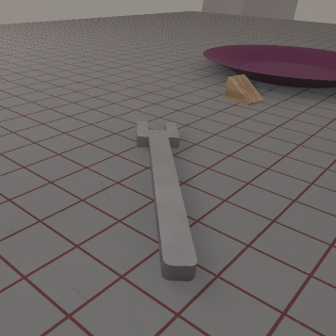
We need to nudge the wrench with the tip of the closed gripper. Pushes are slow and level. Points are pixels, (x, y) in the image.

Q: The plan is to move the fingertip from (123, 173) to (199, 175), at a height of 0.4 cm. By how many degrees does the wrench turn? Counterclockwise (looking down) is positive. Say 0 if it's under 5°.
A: 27
